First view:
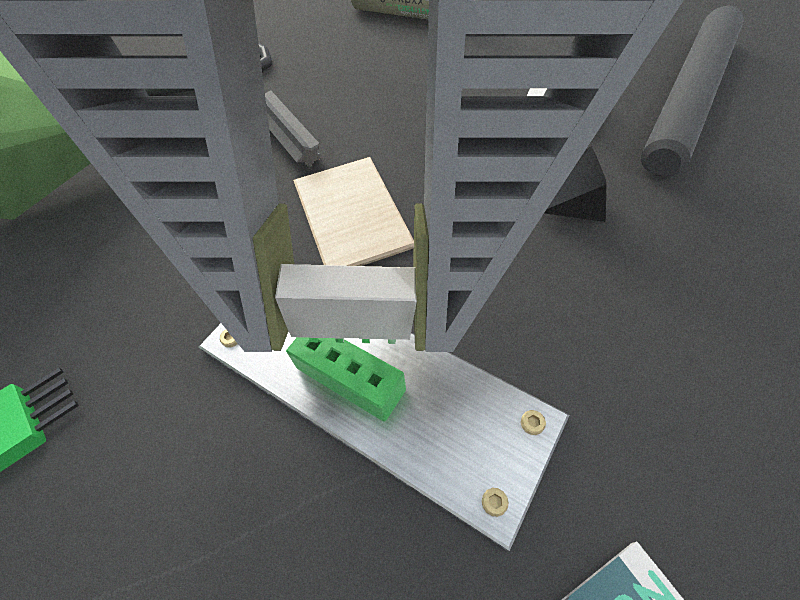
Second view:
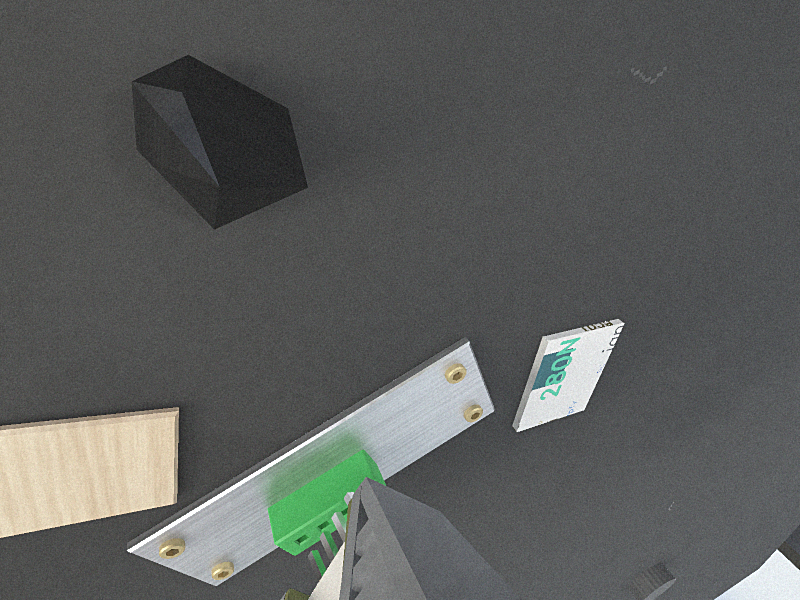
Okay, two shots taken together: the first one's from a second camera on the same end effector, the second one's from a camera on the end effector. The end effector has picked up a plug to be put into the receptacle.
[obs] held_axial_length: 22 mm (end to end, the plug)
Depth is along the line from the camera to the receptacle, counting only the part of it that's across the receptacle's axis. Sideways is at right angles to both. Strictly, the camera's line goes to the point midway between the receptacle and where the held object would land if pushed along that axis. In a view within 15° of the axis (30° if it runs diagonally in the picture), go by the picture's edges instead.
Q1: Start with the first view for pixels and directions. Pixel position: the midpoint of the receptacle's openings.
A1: (343, 361)

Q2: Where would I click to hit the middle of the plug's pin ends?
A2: (353, 339)

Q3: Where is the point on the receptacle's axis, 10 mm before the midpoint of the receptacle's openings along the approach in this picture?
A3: (333, 337)

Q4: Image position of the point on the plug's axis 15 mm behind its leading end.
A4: (349, 303)

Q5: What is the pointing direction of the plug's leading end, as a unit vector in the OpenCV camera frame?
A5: [-0.05, 0.48, 0.88]

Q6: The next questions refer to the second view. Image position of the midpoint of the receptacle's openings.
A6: (334, 519)

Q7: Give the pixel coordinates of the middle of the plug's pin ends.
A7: (330, 524)

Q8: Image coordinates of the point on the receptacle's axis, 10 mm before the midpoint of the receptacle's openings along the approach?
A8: (350, 567)

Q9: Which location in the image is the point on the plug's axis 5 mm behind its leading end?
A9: (341, 546)

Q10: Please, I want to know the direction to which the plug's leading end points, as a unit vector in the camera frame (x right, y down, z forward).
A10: [-0.51, -0.47, 0.72]

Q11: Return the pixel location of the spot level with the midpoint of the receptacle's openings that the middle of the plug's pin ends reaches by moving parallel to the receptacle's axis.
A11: (326, 512)

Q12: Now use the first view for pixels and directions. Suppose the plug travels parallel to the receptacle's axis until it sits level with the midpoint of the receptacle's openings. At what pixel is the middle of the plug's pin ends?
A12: (355, 345)

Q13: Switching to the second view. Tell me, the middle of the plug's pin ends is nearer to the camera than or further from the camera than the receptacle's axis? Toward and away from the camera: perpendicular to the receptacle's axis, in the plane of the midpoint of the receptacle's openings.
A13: Nearer

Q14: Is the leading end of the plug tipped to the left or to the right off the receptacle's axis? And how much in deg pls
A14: Left, 8 degrees

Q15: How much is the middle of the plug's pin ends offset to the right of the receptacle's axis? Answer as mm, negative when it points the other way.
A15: -1.1

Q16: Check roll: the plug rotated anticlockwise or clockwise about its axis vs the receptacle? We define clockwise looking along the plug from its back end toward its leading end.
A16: Anticlockwise

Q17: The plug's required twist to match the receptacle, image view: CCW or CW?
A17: CW

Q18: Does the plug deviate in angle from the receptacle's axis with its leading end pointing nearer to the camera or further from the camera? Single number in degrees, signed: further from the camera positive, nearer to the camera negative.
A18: 2

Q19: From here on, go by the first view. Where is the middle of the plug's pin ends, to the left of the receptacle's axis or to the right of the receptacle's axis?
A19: Right
